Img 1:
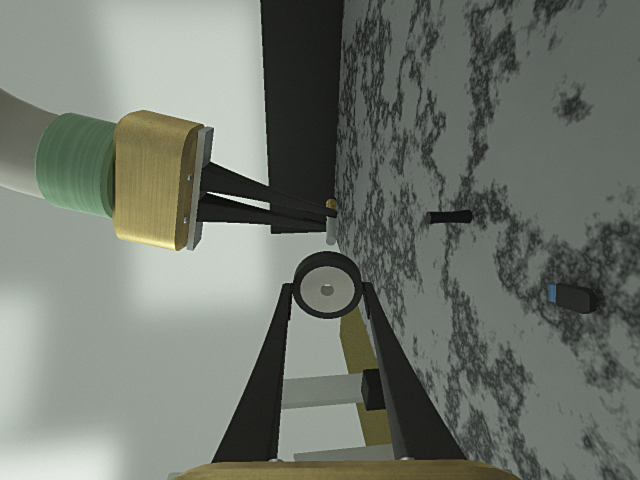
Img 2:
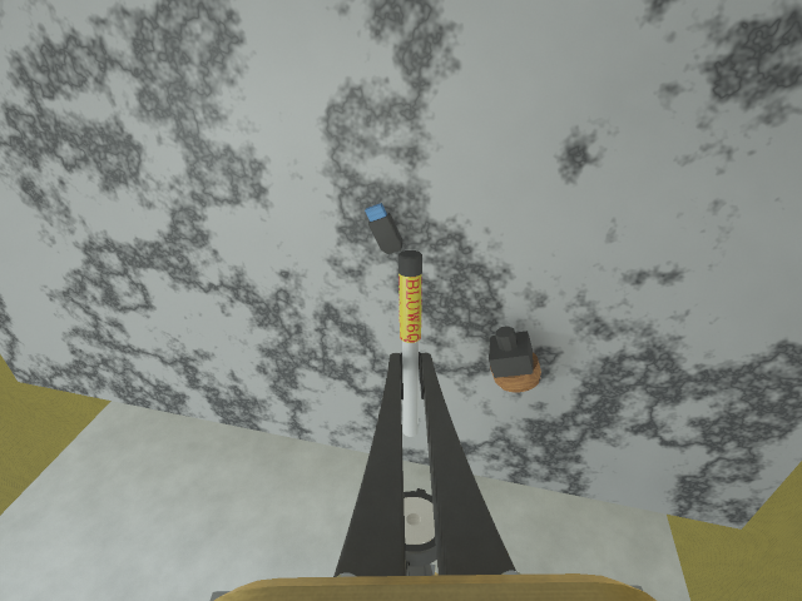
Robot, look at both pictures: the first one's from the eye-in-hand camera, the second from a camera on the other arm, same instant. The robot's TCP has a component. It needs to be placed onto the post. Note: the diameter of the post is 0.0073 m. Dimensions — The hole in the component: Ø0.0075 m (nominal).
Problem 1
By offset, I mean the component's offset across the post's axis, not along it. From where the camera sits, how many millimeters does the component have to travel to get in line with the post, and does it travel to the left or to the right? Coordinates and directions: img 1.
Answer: 2 mm, to the right

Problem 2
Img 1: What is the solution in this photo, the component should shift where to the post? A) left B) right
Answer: B

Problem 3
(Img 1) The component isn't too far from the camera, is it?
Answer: No, it isn't.
